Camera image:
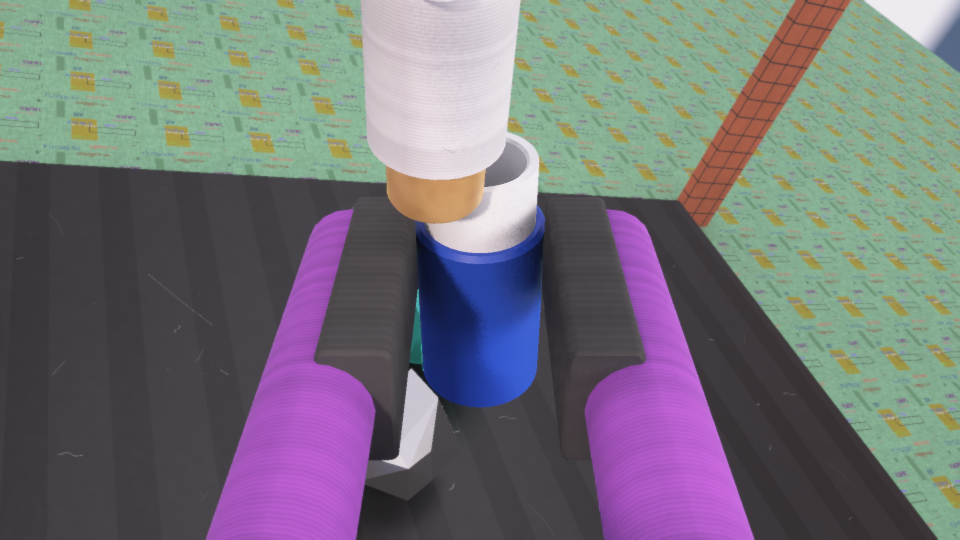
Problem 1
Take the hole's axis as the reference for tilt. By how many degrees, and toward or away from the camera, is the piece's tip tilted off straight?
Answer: 7 degrees, away from the camera.
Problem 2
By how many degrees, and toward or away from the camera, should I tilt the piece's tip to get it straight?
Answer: 7 degrees, toward the camera.
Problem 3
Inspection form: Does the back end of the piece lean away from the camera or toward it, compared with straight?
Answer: The back end leans 7° toward the camera.
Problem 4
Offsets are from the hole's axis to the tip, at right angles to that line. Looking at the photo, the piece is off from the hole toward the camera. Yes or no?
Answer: Yes
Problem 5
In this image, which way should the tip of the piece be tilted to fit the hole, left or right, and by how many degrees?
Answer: Right, 3 degrees
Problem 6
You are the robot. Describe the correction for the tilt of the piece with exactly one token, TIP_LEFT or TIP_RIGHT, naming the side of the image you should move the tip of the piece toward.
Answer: TIP_RIGHT
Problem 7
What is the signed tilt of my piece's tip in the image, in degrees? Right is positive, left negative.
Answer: -3°
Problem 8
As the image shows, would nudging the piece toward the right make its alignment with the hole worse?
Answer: No
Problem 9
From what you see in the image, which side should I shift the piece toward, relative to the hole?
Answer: The right
